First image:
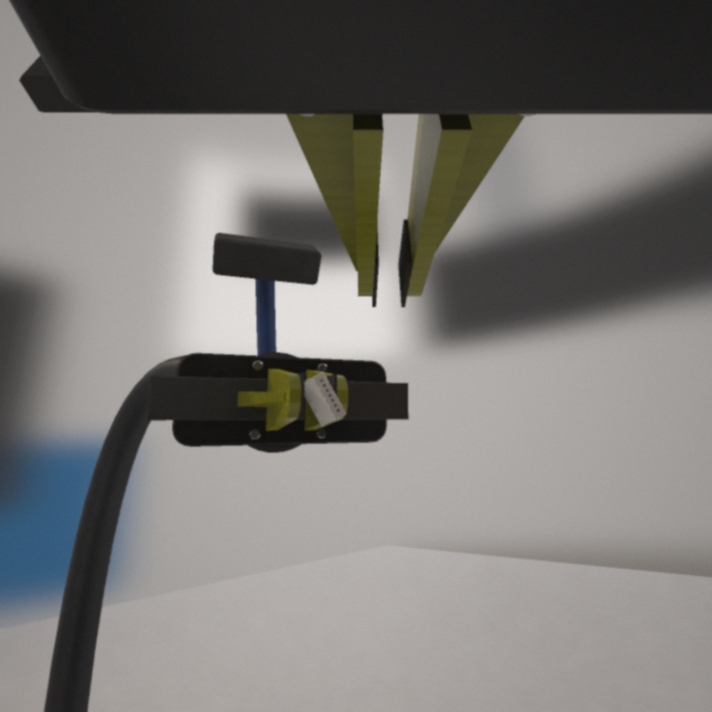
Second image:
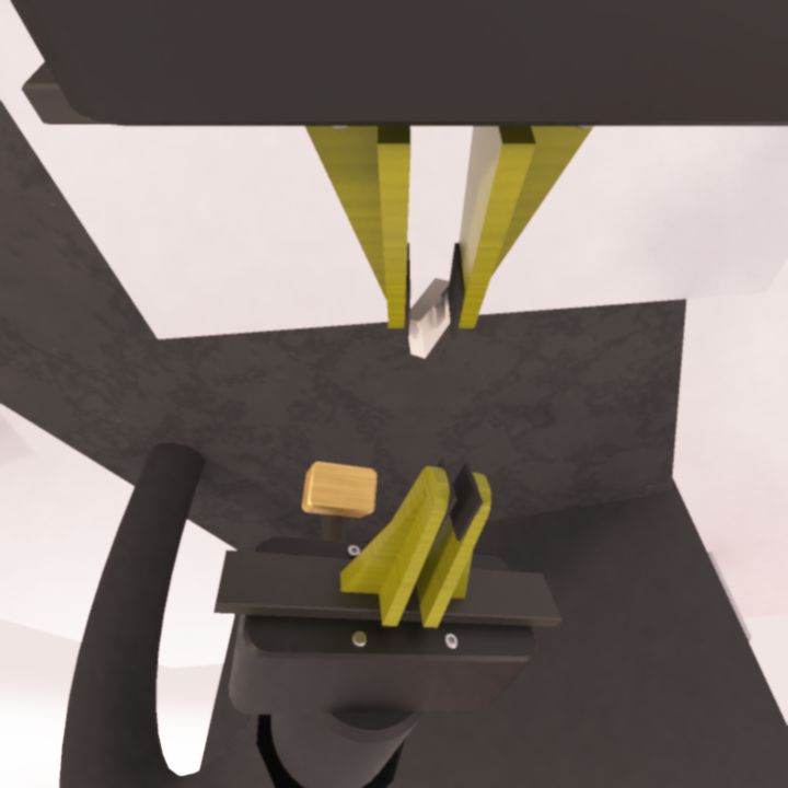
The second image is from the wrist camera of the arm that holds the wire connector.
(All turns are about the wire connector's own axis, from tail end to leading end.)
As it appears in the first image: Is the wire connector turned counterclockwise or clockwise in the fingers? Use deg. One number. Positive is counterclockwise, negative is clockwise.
30

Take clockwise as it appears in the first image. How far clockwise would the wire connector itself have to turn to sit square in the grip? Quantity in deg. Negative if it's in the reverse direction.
30
